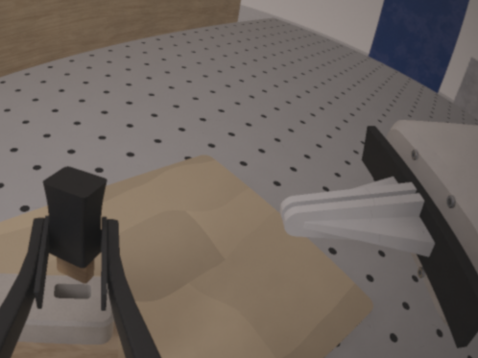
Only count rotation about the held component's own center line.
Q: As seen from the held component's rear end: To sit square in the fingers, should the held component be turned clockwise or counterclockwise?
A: counterclockwise
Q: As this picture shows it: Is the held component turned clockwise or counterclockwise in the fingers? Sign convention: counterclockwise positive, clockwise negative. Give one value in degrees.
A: -32
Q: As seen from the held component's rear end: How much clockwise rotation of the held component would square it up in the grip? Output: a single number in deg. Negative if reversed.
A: -32
